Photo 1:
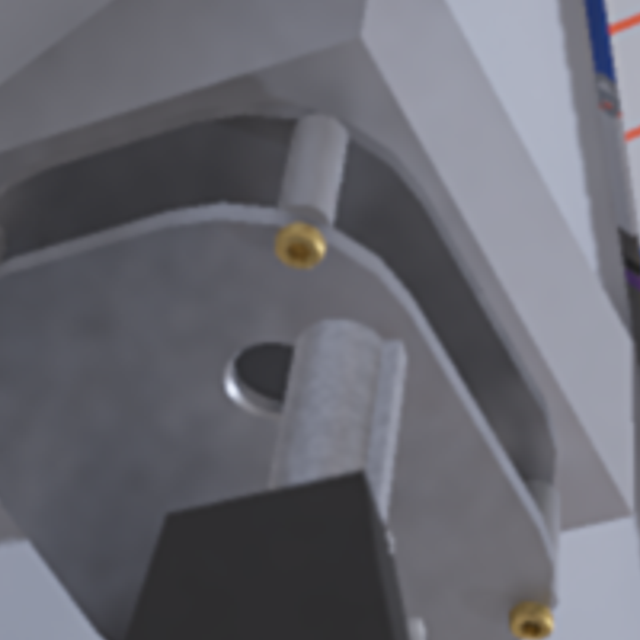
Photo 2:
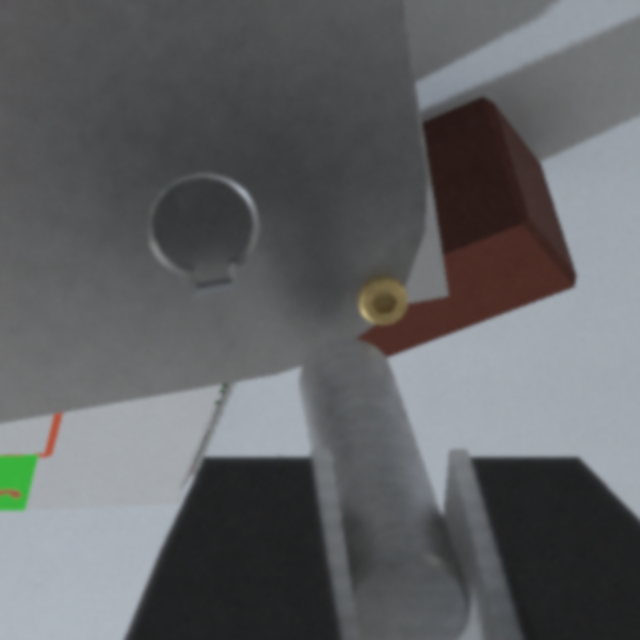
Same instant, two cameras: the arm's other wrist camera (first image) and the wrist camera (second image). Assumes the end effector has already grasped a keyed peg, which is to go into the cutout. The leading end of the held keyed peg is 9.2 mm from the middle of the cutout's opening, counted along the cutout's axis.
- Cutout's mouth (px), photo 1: (278, 382)
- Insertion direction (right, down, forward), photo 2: [0.00, -0.26, 0.97]
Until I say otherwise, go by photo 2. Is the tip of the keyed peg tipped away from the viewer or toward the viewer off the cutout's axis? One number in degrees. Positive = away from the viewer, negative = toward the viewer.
0.6
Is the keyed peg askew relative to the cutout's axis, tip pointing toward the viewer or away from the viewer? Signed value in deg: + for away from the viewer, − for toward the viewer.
0.6
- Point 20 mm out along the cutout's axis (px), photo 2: (207, 313)
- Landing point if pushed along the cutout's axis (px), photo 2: (334, 338)
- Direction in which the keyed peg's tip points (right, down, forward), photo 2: [0.00, -0.25, 0.97]
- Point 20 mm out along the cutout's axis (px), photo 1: (243, 568)
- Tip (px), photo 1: (343, 351)
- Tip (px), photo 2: (345, 380)
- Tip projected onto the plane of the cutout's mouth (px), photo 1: (355, 272)
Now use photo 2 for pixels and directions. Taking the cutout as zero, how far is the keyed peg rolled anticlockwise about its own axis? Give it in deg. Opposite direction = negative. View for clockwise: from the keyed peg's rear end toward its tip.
-10.9
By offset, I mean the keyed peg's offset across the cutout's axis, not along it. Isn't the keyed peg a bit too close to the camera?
No
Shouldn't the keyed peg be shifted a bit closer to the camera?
Yes
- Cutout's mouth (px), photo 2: (202, 227)
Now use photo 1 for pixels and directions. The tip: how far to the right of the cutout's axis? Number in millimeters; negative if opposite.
5
